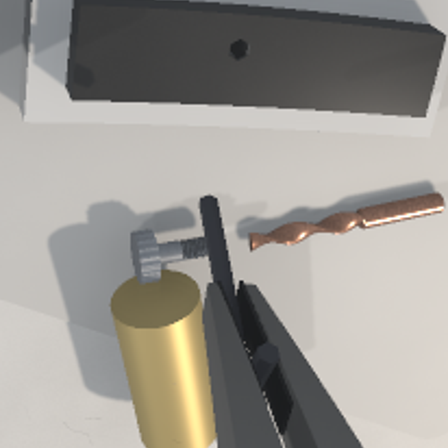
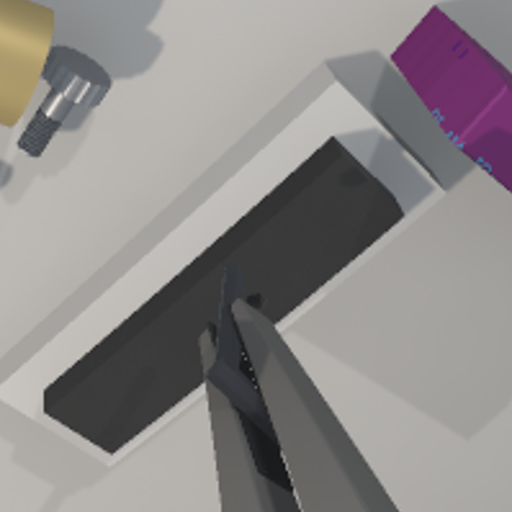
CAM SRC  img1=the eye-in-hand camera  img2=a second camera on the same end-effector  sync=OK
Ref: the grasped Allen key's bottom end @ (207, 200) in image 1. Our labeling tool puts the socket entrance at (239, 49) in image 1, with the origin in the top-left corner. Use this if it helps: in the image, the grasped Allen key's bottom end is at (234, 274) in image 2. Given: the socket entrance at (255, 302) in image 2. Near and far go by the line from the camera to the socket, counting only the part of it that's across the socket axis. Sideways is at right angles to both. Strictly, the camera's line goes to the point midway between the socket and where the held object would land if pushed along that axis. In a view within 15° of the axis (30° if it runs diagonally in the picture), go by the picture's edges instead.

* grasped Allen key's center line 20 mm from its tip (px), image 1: (222, 275)
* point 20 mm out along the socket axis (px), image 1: (270, 82)
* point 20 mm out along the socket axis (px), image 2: (272, 360)
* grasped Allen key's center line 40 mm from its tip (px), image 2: (227, 356)
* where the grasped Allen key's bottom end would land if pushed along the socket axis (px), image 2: (213, 205)
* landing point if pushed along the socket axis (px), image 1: (177, 149)
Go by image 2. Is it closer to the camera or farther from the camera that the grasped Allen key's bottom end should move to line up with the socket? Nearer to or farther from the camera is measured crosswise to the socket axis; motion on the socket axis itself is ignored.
farther
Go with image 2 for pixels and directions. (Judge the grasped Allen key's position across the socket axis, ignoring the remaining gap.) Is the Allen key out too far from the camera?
No
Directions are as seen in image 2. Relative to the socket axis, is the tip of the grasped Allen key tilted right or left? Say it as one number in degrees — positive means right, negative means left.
7
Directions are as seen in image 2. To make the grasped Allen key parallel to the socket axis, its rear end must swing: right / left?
right
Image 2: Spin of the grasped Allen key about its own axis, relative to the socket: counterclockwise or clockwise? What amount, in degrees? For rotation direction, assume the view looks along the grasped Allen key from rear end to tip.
Hard to tell from this view: somewhere between 18° clockwise and 13° counterclockwise. A closer look or another angle would help.
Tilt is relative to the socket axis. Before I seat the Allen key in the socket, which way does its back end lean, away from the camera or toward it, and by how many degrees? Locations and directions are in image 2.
Toward the camera, by 20 degrees.
